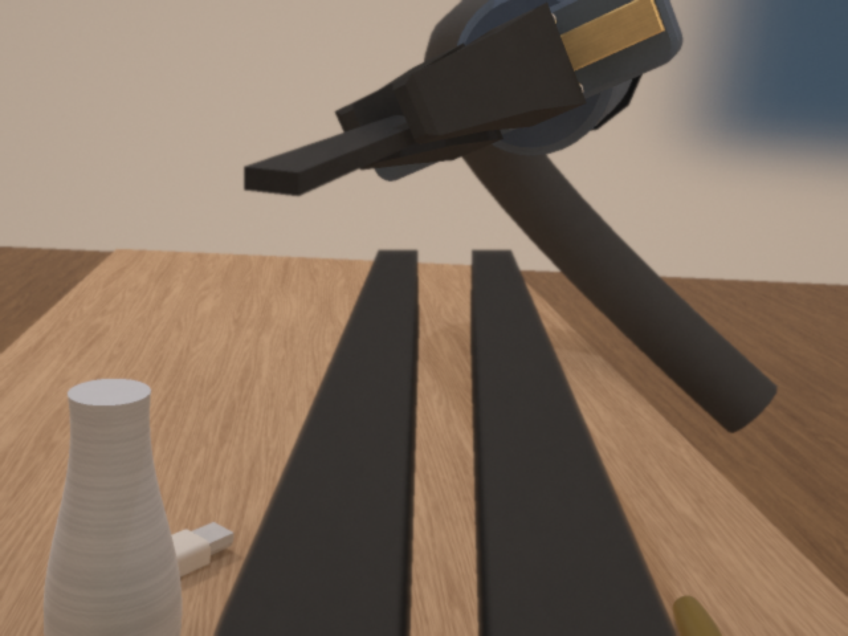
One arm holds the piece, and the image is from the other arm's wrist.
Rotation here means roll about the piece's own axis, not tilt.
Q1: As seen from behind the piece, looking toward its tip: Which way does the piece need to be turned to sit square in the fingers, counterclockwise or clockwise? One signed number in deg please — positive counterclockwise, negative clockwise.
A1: -27
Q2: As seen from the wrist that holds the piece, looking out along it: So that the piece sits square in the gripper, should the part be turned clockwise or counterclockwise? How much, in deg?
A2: Clockwise, 27 degrees
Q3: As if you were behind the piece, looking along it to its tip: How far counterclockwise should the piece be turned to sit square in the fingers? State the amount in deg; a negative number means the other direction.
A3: -27
